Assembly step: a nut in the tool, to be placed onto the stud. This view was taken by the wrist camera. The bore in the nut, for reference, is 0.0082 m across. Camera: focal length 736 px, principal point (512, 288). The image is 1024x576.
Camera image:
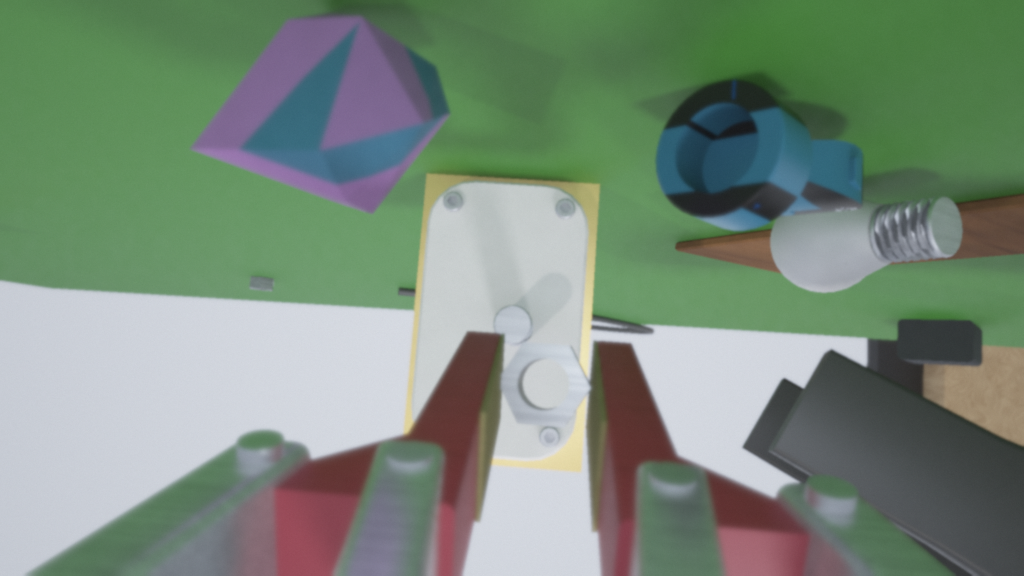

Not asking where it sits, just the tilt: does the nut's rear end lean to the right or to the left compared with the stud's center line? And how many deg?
left, 5°
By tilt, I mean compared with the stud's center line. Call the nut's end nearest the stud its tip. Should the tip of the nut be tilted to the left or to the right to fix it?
The tip should be tilted to the left.
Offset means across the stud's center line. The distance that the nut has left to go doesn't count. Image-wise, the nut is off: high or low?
Low
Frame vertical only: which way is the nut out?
Toward the bottom
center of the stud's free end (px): (512, 324)
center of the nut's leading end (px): (547, 383)
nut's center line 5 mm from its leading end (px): (544, 384)
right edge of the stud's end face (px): (531, 324)
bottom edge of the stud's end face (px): (512, 343)
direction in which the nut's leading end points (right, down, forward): [0.14, 0.11, 0.98]
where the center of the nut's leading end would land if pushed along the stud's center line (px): (547, 382)
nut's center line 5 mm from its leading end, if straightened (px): (547, 383)
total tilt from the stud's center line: 5°
